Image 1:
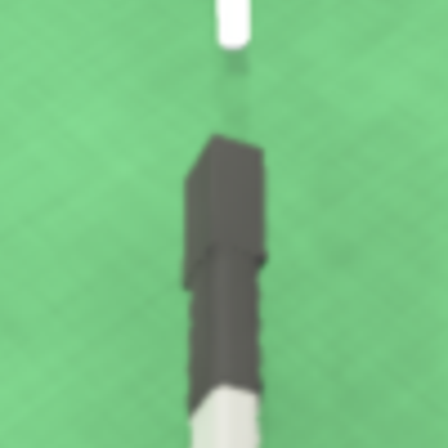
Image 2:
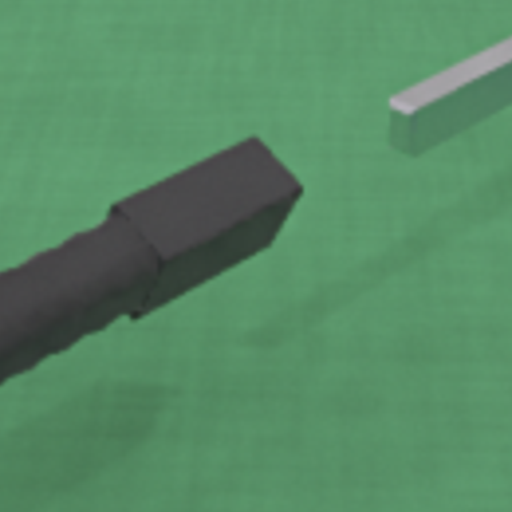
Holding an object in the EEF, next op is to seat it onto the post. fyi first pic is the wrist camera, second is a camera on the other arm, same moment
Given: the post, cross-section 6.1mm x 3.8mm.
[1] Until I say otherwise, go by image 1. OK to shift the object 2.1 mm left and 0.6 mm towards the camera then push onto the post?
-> No. That move goes the wrong way. Twist the object 29 deg counterclockwise, as seen from its back end. Shift the object 2.1 mm right and 0.6 mm towards the camera. Then push it straight on.
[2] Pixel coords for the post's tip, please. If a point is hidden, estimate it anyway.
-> [236, 61]
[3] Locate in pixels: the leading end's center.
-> [224, 163]
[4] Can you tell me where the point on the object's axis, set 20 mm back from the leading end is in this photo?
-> [224, 277]
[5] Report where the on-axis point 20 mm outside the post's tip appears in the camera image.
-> [239, 159]
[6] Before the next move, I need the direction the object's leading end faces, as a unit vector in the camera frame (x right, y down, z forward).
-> [0.00, -0.80, 0.60]
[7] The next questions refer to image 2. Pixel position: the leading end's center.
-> [263, 190]
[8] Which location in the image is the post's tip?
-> [399, 129]
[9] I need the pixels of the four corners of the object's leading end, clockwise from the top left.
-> [256, 131], [307, 187], [270, 248], [222, 194]
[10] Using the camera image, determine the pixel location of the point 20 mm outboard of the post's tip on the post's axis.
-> [278, 193]
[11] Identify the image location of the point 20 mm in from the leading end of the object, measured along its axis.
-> [120, 265]
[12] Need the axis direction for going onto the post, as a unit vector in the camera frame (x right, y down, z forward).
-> [0.65, -0.43, 0.63]
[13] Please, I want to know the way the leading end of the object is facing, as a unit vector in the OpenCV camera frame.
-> [0.66, -0.43, 0.62]
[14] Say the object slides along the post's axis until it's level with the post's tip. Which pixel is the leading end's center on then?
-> [383, 127]
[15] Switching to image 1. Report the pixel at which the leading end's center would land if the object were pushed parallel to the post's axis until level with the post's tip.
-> [221, 64]
